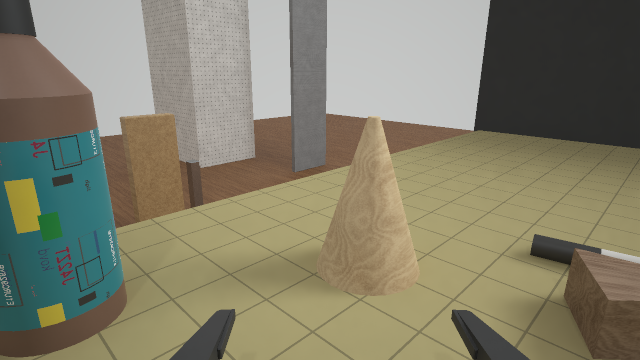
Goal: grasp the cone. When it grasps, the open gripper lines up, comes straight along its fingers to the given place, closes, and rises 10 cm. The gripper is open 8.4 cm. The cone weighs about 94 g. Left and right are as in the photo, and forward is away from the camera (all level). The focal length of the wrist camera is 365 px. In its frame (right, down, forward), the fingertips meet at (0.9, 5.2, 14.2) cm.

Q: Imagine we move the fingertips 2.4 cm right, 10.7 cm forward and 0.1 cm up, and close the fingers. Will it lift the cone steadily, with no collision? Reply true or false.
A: true

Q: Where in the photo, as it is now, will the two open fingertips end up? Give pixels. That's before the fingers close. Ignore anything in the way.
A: (307, 209) and (432, 209)

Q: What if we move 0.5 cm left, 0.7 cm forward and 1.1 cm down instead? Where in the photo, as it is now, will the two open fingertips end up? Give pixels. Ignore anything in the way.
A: (227, 324) and (429, 324)

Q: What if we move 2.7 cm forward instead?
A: (248, 275) and (431, 276)

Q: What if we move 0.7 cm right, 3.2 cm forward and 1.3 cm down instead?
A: (265, 293) and (439, 293)

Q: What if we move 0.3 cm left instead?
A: (227, 313) and (443, 313)
